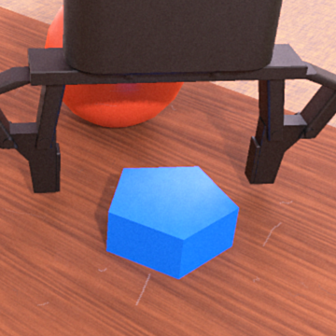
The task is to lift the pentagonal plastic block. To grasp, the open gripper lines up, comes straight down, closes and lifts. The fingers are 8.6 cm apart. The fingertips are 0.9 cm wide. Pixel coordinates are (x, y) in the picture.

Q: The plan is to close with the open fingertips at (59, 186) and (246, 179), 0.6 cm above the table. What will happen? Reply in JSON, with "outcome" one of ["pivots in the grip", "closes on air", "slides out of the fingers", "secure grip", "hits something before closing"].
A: {"outcome": "closes on air"}
